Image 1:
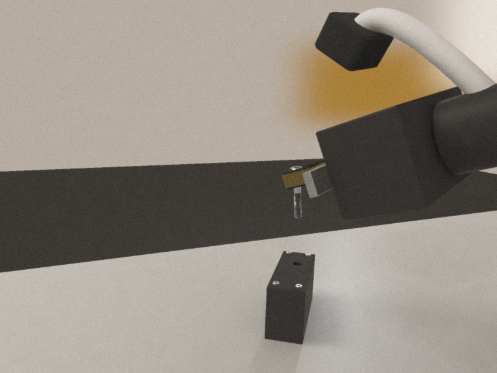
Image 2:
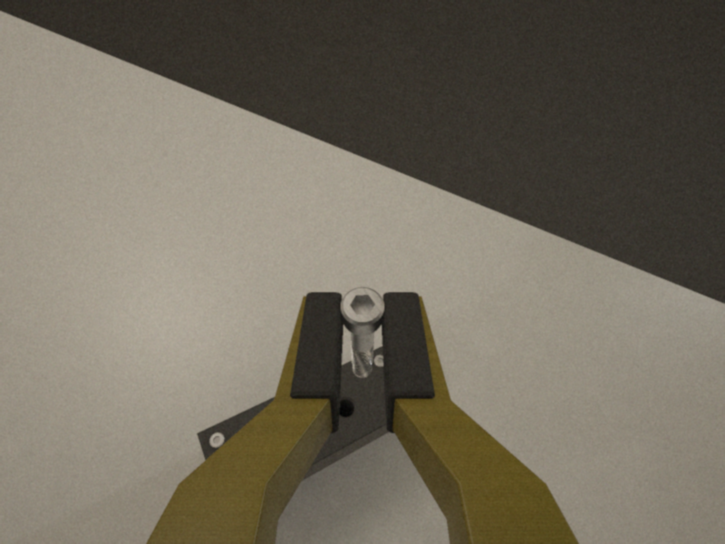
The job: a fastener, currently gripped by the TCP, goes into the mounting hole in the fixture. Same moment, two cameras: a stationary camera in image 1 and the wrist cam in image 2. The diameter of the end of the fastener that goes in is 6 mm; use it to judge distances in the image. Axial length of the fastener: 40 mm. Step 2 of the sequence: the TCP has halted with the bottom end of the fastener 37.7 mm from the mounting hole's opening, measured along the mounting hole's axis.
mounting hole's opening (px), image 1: (297, 263)
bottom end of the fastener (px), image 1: (298, 216)
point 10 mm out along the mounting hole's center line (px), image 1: (298, 251)
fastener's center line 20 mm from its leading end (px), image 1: (297, 192)
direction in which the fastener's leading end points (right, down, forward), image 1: [0.06, 0.95, 0.29]
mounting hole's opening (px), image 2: (345, 407)
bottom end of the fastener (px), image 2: (362, 368)
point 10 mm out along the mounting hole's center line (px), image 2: (348, 400)
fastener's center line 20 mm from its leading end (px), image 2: (362, 341)
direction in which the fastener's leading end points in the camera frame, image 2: [0.00, 0.54, 0.84]
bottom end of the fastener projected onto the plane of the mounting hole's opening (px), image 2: (349, 400)
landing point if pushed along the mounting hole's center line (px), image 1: (295, 262)
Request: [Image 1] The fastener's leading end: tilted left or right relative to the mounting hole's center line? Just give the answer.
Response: right
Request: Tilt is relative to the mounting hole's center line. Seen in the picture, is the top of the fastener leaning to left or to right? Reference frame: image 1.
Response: left
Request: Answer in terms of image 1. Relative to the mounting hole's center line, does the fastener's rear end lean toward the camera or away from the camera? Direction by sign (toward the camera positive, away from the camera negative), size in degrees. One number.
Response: 6
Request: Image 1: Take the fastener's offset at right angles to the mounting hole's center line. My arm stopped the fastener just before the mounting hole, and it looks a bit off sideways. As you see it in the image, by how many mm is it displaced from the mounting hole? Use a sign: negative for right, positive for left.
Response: +1.4 mm
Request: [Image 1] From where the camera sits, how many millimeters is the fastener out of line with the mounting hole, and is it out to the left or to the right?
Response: 1.4 mm, to the left
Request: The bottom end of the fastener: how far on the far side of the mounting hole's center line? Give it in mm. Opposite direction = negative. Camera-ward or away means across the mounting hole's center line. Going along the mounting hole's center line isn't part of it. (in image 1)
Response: 2.5
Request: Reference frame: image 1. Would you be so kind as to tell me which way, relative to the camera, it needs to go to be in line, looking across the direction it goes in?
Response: Toward the camera
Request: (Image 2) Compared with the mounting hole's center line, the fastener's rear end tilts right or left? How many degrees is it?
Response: 7° left
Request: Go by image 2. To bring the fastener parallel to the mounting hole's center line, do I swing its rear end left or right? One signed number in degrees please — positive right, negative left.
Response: 7
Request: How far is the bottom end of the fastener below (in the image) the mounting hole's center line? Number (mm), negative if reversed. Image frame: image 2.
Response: -2.6
